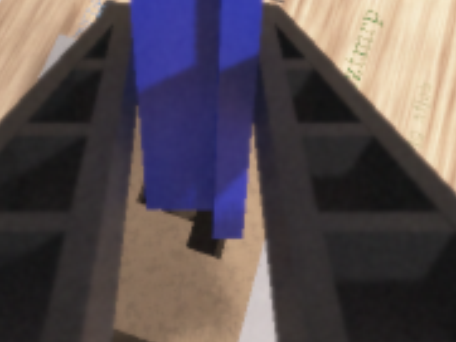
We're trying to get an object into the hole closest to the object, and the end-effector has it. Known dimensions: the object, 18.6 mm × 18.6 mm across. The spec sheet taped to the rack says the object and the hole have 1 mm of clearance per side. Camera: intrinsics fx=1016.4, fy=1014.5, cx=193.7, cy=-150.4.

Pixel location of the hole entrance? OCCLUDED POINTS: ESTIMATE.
[188, 197]

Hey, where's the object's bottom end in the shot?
[194, 191]

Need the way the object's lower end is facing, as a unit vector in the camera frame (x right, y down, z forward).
[0.00, 0.69, 0.72]

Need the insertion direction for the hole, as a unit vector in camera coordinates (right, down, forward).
[-0.13, 0.66, 0.74]

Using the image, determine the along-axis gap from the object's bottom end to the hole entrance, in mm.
20 mm

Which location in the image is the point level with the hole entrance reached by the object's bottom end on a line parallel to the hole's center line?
[182, 230]

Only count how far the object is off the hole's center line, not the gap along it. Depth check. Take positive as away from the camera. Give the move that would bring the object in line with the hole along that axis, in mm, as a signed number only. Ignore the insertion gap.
+7

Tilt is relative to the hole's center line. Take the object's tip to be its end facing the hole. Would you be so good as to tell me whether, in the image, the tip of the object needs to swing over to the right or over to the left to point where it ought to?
It needs to swing 8° over to the left.

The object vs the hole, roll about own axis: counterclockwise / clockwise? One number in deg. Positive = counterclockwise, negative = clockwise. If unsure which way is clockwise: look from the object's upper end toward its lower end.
17

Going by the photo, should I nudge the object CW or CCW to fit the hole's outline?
Nudge it 17° CW.
